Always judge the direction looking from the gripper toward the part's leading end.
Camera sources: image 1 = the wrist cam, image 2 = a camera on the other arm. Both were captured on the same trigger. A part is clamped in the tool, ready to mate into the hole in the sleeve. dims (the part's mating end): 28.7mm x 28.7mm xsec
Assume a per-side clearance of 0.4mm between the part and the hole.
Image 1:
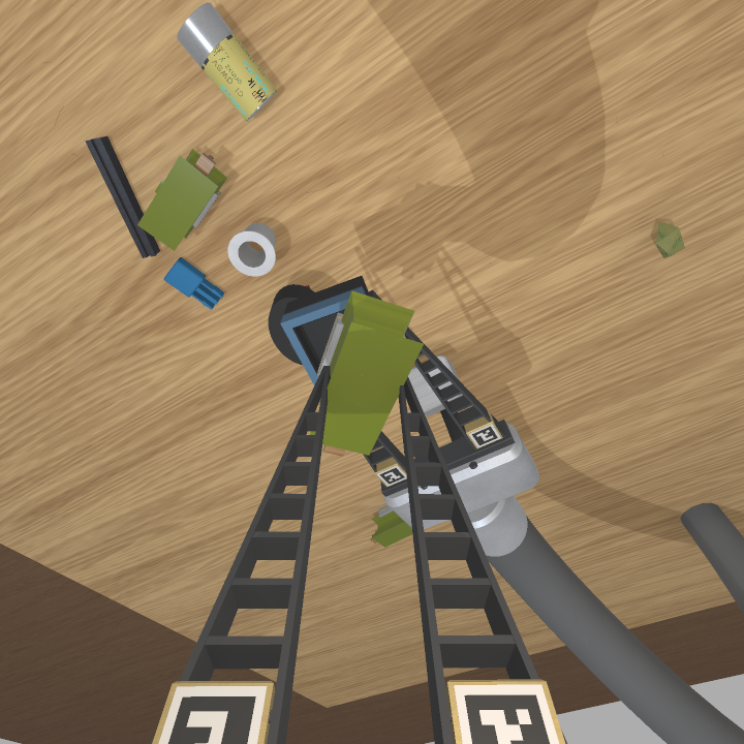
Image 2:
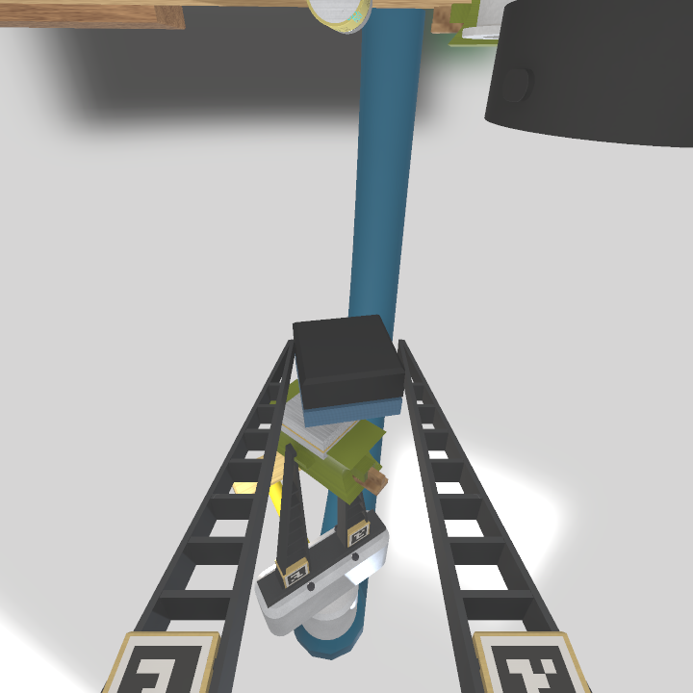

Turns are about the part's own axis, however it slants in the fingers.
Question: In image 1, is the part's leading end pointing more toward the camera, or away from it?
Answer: Away
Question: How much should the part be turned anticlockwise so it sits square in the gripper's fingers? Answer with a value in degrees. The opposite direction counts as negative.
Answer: 18.7
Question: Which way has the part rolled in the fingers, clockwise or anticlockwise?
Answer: Clockwise
